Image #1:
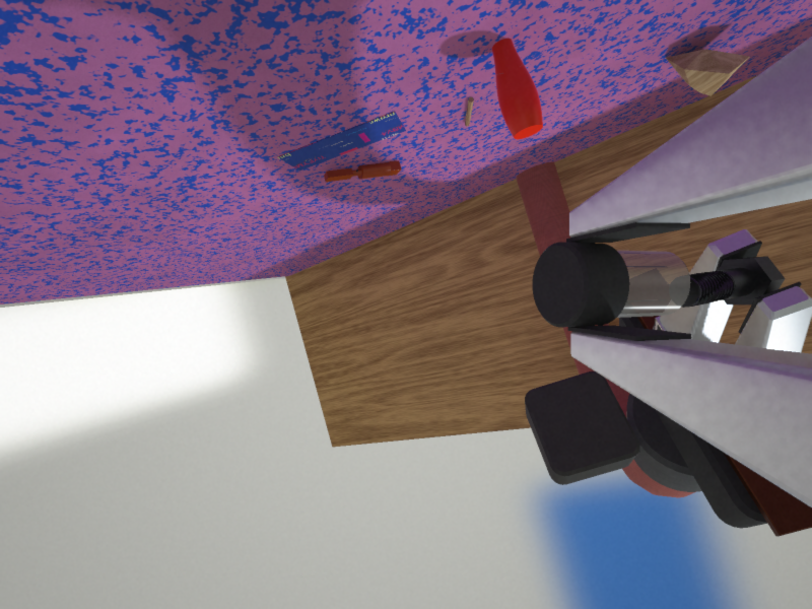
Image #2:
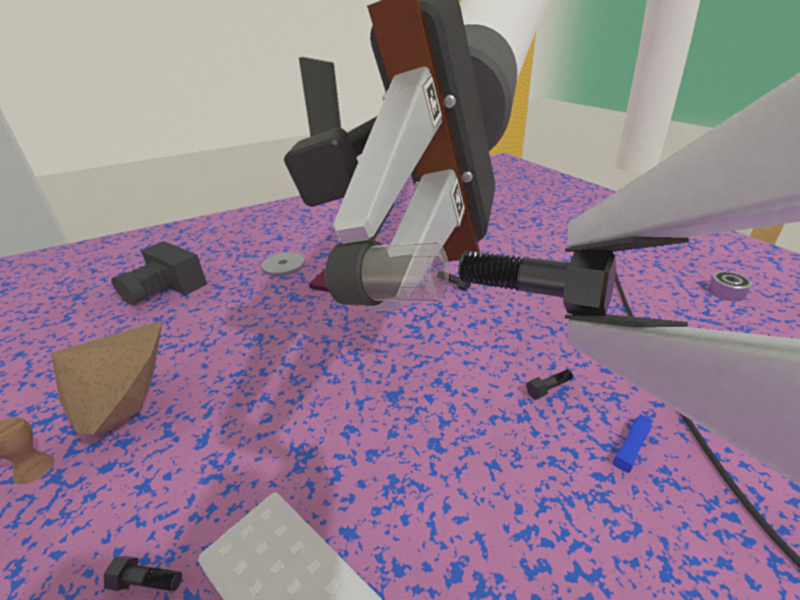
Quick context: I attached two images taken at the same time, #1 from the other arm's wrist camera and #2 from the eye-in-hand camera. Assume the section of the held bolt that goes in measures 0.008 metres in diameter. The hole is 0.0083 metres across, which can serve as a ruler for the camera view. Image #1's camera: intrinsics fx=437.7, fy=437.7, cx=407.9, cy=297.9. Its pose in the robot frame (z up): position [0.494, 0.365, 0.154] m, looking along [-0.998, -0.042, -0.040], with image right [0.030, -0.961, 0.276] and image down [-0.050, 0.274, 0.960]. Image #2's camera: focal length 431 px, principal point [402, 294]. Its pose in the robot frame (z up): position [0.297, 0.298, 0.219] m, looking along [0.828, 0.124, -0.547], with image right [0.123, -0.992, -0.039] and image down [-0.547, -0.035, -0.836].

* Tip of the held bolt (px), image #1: [683, 291]
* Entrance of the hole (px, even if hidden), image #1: [661, 283]
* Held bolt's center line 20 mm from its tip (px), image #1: [729, 283]
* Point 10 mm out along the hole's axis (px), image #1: [692, 282]
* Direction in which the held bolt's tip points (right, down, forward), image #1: [-0.89, 0.11, -0.45]
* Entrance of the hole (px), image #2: [437, 272]
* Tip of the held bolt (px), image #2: [464, 266]
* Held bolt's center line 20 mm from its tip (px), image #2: [548, 277]
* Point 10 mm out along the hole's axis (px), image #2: [475, 271]
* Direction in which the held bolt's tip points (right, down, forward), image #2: [-0.84, -0.16, 0.52]
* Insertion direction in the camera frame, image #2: [-0.87, -0.01, 0.49]
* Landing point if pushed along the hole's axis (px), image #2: [434, 267]
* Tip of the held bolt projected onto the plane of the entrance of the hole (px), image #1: [658, 292]
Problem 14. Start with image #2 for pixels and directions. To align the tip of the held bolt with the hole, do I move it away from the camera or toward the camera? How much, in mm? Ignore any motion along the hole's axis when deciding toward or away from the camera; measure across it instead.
1.8 mm away
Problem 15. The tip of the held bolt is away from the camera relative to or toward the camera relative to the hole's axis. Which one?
Toward
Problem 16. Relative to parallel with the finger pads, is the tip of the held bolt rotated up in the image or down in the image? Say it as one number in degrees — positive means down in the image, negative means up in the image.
-8
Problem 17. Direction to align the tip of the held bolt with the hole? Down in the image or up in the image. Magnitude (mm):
1.3 mm down
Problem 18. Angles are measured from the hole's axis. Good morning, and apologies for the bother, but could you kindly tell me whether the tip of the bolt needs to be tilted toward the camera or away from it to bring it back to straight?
Toward
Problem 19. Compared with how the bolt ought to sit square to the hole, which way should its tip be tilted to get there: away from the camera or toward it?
Toward it
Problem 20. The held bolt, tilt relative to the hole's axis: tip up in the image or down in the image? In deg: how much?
8° up
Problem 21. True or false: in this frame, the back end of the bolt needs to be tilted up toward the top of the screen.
True
